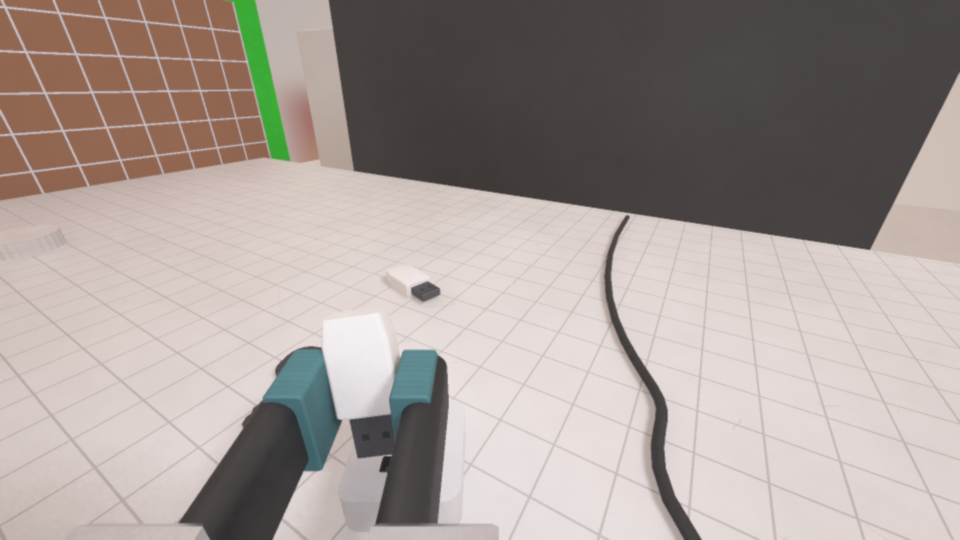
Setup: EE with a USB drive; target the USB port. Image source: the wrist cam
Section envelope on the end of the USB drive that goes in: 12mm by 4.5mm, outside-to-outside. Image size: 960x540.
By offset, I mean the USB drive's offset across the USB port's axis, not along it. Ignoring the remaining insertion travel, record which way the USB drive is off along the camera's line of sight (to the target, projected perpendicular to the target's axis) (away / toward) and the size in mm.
Toward, 3.0 mm
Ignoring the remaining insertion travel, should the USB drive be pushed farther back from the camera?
Yes.
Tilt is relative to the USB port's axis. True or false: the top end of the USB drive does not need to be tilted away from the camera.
True
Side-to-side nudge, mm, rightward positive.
4.7 mm
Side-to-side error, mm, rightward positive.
-4.7 mm
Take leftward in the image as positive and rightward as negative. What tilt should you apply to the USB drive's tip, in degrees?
2°
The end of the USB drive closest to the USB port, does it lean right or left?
It leans right.
